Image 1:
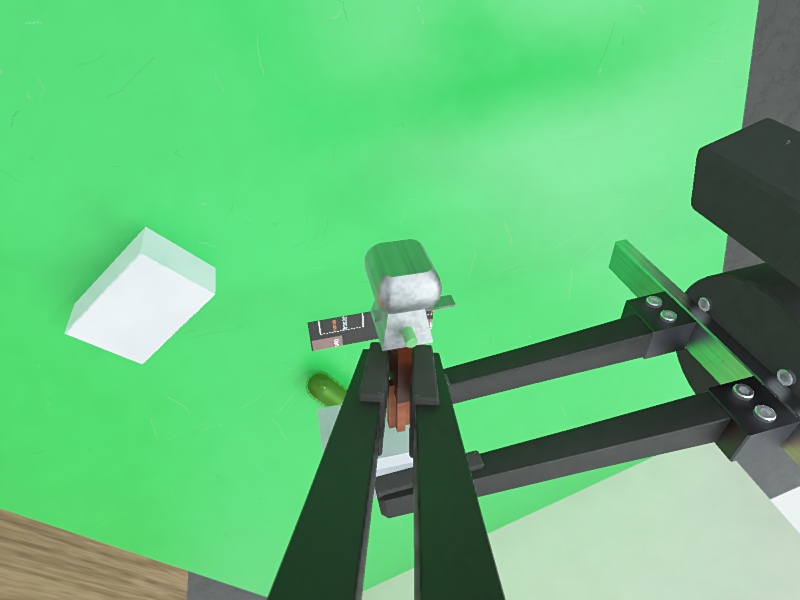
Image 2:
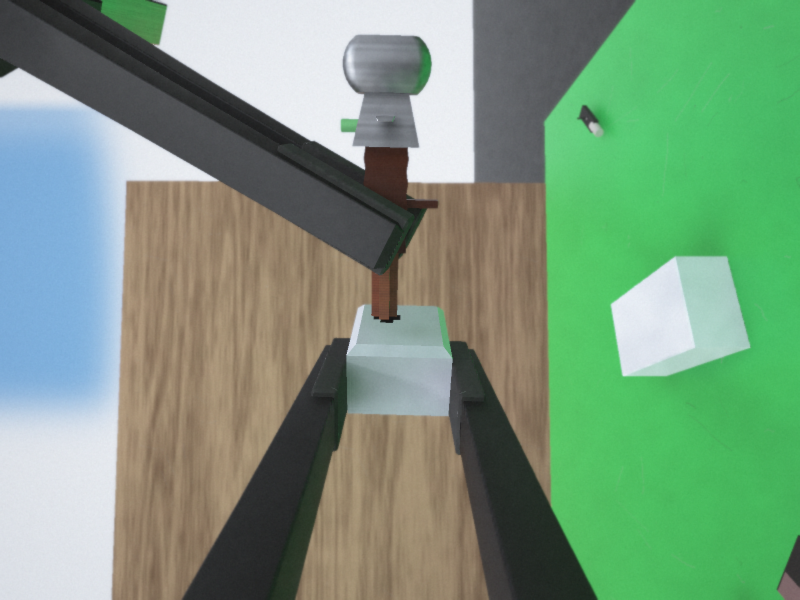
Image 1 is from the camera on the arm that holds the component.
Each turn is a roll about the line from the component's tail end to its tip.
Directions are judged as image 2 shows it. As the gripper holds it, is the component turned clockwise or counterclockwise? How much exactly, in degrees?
16.6° counterclockwise
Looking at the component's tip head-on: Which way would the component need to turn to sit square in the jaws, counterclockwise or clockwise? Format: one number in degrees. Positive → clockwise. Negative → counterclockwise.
-16.6
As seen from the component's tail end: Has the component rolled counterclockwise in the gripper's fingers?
yes
